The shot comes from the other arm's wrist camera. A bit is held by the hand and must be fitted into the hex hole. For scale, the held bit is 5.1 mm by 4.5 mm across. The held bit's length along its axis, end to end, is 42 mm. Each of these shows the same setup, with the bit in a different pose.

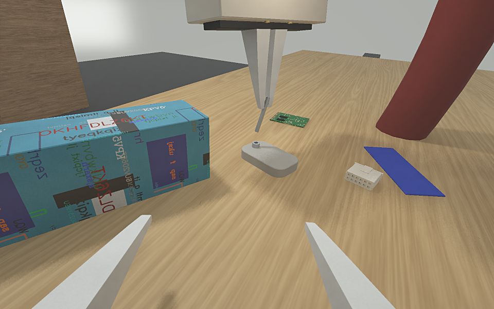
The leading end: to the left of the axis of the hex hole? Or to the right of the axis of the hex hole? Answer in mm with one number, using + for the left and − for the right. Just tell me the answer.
0.7
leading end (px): [256, 131]

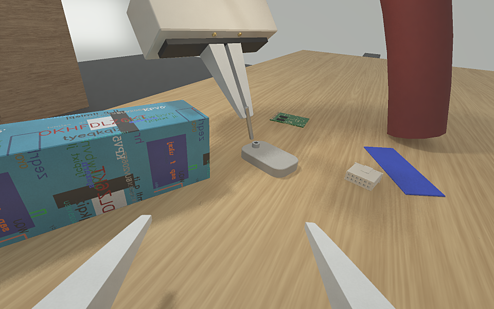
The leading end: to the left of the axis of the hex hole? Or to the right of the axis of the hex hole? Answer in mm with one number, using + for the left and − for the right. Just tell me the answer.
5.4
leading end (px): [251, 138]

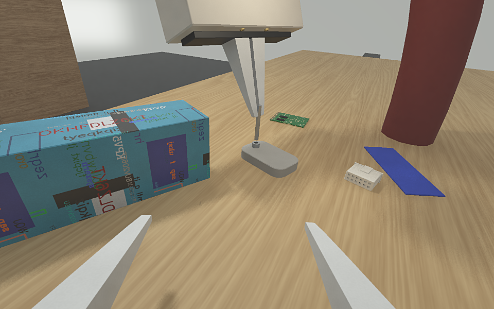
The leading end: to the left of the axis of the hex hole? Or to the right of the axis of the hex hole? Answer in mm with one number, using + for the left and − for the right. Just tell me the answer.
0.0
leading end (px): [256, 139]

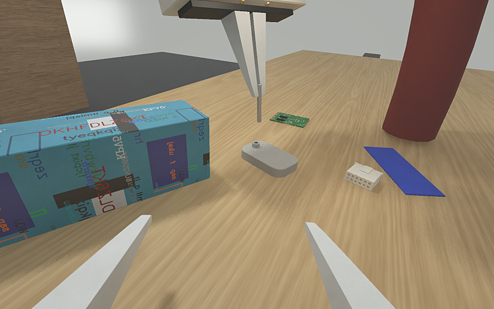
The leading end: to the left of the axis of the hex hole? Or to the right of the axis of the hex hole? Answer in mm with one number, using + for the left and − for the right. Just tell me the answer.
-1.4
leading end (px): [259, 121]

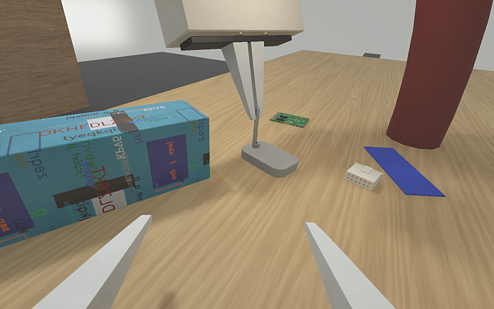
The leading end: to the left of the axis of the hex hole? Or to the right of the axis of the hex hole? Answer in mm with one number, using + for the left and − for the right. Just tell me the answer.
1.8
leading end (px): [254, 142]

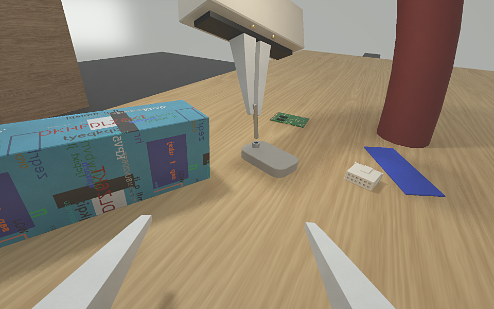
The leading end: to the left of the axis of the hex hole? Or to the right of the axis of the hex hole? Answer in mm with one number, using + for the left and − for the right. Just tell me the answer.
0.0
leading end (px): [256, 138]

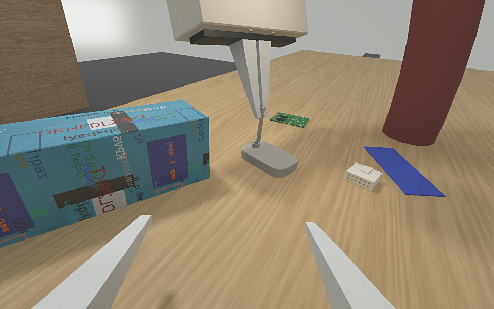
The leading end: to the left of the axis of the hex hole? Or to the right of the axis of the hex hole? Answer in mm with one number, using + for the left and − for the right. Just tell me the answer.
-2.4
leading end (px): [258, 141]

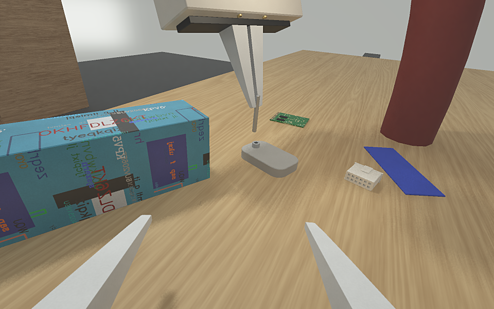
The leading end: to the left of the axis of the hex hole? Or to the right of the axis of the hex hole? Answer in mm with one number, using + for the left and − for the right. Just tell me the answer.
3.3
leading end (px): [254, 131]
